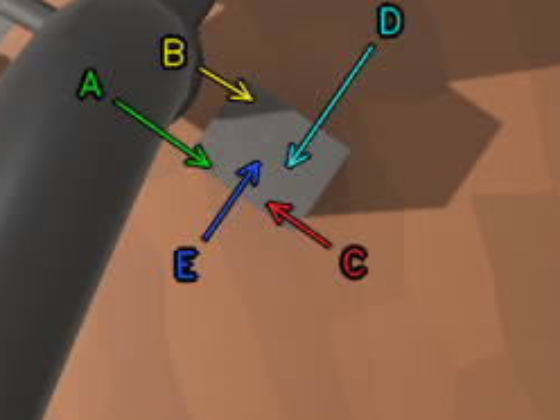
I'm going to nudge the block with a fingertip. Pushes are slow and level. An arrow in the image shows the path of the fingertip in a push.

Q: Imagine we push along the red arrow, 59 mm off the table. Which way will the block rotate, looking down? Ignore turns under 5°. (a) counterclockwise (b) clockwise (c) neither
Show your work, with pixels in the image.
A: The push goes from (328, 245) to (269, 204).
In the image, it goes mostly left.
The center of mass is at (267, 150).
The push's line passes below the center of mass.
Pushing left, below the center of mass, turns it clockwise.
Answer: b
